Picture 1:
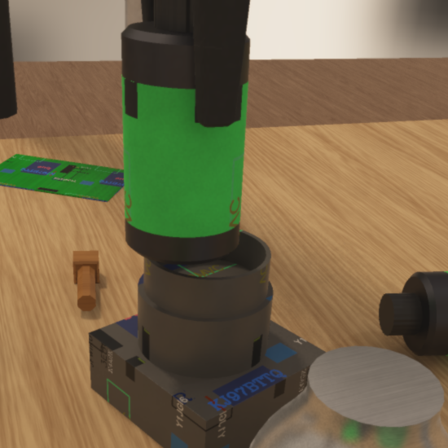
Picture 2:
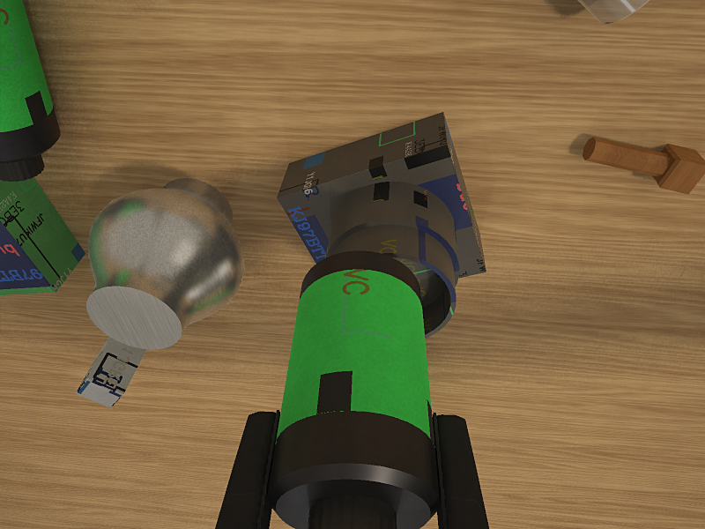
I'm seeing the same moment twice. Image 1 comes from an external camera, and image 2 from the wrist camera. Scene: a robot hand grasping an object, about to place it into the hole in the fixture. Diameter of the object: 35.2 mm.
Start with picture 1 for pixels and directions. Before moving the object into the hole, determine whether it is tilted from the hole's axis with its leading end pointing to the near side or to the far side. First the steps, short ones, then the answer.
If it were straight, the object would be seen about 65° from end-on
It's seen about 67° from end-on
Its back end leans 67 - 65 = 2° to the far side, so its leading end points to the near side
So: Near side

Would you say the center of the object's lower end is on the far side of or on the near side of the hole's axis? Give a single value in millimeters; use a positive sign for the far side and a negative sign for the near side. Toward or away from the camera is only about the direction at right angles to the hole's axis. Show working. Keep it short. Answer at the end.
Picture 1: leading end at (182, 244), hole at (207, 249)
Picture 2: leading end at (360, 291), hole at (389, 302)
Let g be the gap along the axis, d the offset away from picture 1's camera, and s the offset to the right in picture 1
s ≈ -8.3 mm
In picture 1 it looks 1.2 mm out along the axis: 0.9 g + 0.43 d + 0.01 s = 1.2
In picture 2 it looks -8.7 mm across the axis (right is positive): 0.94 d - 0.35 s = -8.7
Solving: g = 7.3 mm, d = -12.3 mm
So: -12.3

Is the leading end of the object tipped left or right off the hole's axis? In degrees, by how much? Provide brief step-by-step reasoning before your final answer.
Leading end at (182, 244)
50 mm back along its center line: (185, 78)
If it were straight, that would be at (187, 80)
The difference has a component of 2.4 px left
At about 3.61 px/mm, that's 2.4 / 3.61 = 0.7 mm
Its back end leans asin(0.7 / 50) = 1° that way, so its leading end points right
So: Right, 1 degree
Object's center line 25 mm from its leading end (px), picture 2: (358, 359)
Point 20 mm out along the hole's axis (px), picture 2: (387, 352)
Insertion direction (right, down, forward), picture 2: [0.09, -0.67, 0.74]
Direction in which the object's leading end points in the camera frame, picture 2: [0.04, -0.67, 0.74]
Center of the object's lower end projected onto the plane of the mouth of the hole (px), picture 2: (362, 274)
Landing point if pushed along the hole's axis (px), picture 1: (181, 265)

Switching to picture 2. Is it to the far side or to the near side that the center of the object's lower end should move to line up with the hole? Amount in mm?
Far side, 11.8 mm
